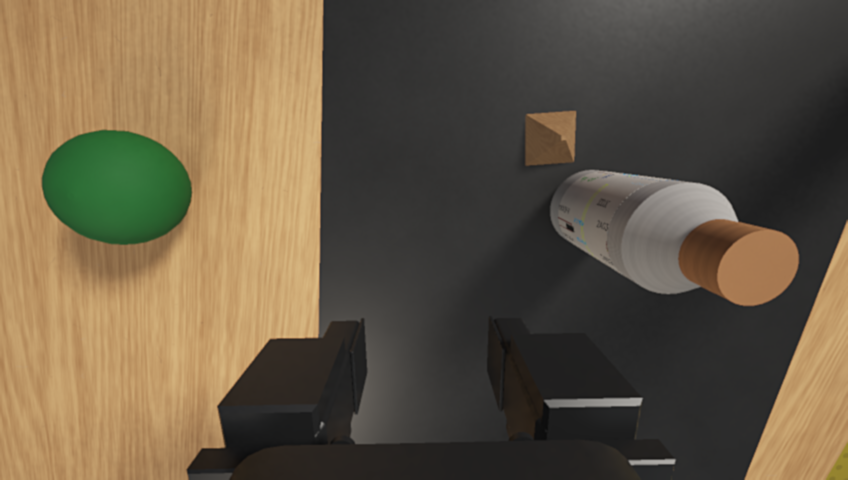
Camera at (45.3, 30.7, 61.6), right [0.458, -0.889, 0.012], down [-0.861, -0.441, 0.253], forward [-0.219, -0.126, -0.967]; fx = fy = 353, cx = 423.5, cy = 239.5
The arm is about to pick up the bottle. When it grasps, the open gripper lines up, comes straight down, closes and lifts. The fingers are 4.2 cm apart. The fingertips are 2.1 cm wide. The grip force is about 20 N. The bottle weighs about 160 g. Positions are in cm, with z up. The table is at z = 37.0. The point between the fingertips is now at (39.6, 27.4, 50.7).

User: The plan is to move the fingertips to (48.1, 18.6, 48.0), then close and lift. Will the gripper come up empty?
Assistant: No.

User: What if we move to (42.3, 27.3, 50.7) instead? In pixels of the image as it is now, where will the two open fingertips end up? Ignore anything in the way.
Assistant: (404, 281) and (532, 279)

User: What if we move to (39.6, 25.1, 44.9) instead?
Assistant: (424, 303) and (506, 301)

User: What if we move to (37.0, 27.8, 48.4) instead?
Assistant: (340, 360) and (439, 359)

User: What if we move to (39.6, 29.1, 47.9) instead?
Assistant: (339, 293) and (440, 291)
